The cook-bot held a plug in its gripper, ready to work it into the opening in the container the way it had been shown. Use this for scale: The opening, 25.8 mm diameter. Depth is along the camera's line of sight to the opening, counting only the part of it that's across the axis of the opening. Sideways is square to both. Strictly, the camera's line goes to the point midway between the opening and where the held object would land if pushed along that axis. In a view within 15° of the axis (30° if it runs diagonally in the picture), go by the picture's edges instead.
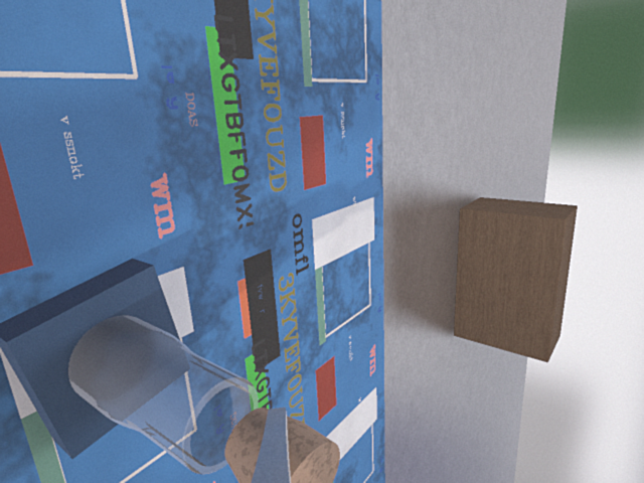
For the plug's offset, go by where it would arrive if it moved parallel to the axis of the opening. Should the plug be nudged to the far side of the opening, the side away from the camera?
No
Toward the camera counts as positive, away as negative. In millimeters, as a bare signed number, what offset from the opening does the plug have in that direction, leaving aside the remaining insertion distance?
-4
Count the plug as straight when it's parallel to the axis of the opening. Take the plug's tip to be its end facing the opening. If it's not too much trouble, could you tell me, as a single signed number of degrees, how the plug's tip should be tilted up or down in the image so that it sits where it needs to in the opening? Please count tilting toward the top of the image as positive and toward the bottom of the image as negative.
-7°
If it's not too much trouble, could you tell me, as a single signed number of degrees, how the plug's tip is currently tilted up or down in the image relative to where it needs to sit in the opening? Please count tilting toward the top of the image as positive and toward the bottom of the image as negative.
+7°
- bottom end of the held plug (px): (249, 435)
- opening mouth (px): (224, 425)
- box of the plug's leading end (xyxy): [224, 407, 272, 464]
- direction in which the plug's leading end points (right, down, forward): [-0.75, -0.28, 0.60]
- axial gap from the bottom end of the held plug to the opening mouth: 8 mm
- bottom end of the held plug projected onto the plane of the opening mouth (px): (233, 426)
